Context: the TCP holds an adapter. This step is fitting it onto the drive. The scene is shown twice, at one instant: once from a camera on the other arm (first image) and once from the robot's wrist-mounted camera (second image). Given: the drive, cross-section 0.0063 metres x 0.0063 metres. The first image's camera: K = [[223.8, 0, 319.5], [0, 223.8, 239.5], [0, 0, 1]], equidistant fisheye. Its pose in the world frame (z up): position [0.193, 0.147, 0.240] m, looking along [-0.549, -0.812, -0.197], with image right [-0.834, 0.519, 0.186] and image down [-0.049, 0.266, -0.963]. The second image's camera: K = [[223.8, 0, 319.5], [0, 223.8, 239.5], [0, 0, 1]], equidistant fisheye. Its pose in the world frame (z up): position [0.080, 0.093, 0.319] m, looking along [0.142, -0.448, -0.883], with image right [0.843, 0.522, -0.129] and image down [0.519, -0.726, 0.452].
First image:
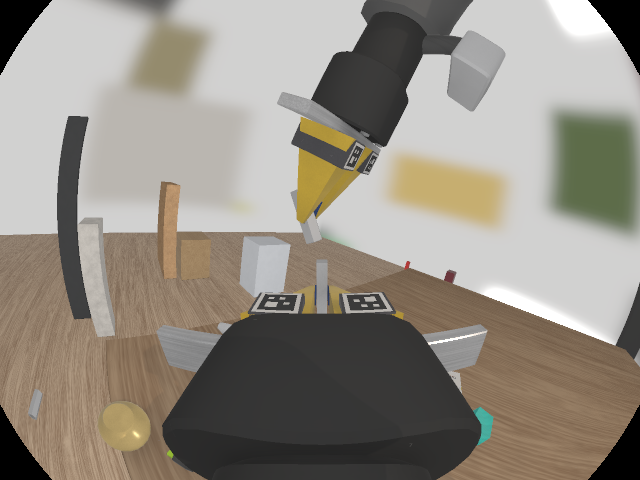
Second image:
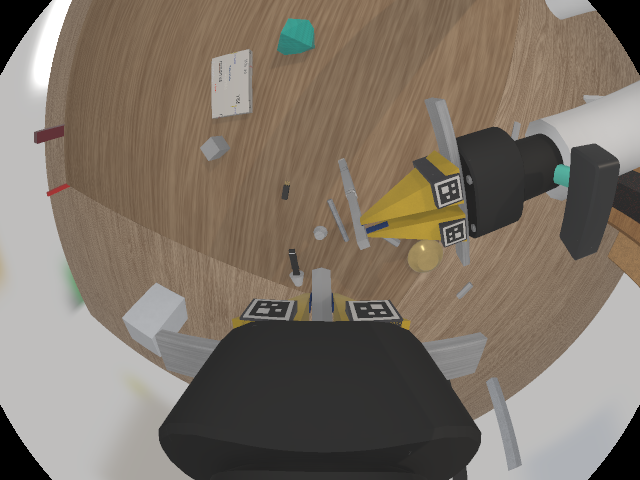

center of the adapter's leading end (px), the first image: (314, 241)
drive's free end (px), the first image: (321, 261)
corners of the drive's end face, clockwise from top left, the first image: (316, 259), (327, 259), (327, 263), (316, 263)
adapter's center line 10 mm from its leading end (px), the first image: (310, 227)
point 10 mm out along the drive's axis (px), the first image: (321, 244)
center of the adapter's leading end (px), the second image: (320, 272)
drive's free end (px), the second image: (363, 244)
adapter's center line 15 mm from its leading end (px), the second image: (321, 294)
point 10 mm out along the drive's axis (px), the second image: (366, 255)
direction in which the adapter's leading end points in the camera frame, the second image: [-0.02, -0.81, 0.58]
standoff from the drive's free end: 4 mm
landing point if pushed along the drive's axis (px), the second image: (320, 267)
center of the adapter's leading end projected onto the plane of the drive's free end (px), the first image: (314, 247)
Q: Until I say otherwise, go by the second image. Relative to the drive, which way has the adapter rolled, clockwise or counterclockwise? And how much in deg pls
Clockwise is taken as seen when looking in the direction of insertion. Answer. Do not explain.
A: 1.0 deg counterclockwise
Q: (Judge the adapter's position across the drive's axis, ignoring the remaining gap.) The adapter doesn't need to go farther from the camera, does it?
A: No, it doesn't.
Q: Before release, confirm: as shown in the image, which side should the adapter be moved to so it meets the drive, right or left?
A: Right
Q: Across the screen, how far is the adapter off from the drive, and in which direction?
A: 27 mm to the left
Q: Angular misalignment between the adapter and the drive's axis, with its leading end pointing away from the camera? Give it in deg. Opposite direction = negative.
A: -18.5
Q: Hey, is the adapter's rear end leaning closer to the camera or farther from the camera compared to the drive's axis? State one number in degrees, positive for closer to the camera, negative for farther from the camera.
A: -18.5
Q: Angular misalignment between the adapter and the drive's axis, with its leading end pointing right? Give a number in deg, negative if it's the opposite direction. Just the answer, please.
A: +0.9
